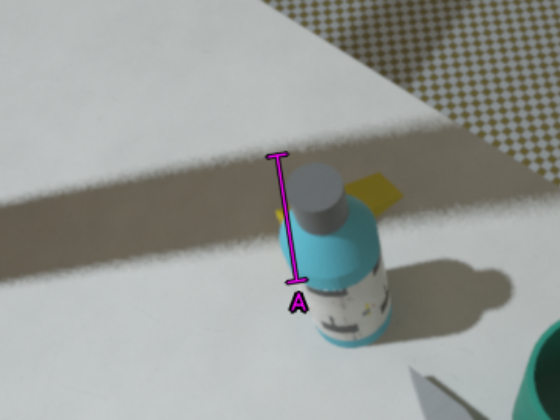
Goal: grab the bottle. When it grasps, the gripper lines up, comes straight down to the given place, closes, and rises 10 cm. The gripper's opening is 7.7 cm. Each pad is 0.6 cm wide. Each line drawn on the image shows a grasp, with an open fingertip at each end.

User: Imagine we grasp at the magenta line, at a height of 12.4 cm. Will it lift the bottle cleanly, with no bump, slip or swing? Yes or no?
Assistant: No
